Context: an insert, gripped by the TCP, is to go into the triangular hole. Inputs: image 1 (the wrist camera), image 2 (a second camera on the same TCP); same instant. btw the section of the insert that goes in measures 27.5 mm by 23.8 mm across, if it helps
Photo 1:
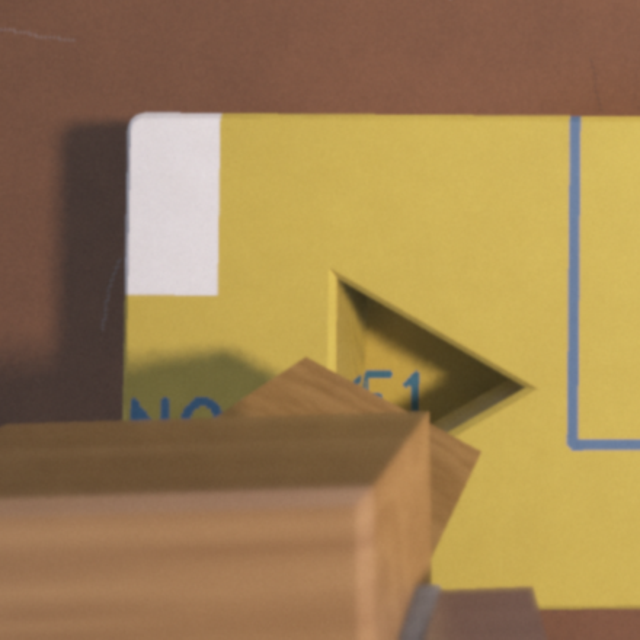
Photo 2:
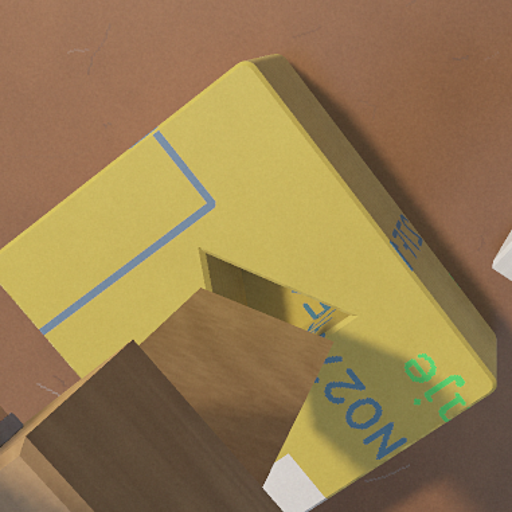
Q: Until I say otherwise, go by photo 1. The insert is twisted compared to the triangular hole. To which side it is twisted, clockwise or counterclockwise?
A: Counterclockwise
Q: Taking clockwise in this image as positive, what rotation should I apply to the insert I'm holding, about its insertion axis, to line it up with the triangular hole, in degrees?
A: +2°
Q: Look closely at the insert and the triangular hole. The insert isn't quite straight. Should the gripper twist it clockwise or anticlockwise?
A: clockwise
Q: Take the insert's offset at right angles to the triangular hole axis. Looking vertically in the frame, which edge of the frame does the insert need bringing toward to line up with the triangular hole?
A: The top edge
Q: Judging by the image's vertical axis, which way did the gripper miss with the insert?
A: Down
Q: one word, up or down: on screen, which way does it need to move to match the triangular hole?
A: up
